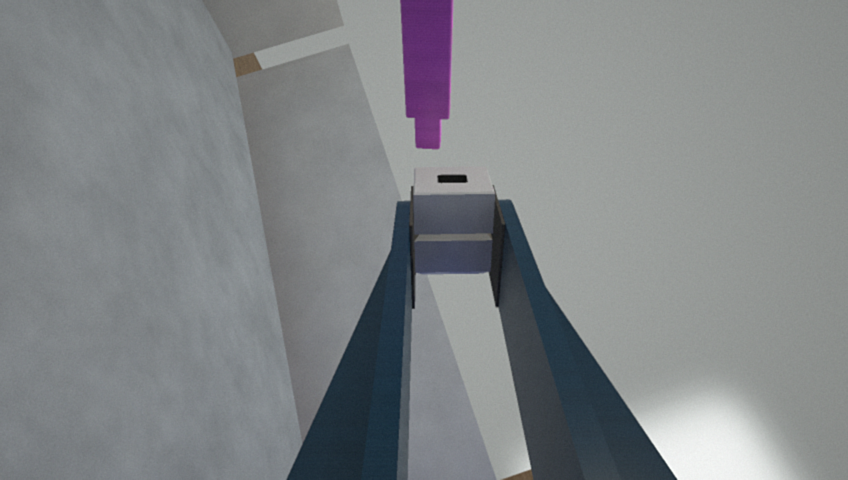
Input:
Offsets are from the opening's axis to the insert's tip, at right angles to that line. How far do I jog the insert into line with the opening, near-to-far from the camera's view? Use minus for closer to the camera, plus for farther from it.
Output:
-19 mm
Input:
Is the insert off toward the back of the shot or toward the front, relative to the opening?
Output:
Toward the back
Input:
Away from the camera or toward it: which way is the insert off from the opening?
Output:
away
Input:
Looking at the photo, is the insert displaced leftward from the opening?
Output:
Yes
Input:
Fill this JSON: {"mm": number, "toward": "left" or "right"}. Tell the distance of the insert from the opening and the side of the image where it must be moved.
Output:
{"mm": 6, "toward": "right"}
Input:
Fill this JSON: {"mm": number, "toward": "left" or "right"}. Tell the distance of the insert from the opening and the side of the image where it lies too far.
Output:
{"mm": 6, "toward": "left"}
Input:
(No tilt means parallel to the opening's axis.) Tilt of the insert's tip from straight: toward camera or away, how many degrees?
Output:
Away, 20°
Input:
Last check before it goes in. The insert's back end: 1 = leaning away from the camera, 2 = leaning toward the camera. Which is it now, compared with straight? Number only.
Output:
2
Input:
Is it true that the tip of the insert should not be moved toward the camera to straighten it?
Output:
No
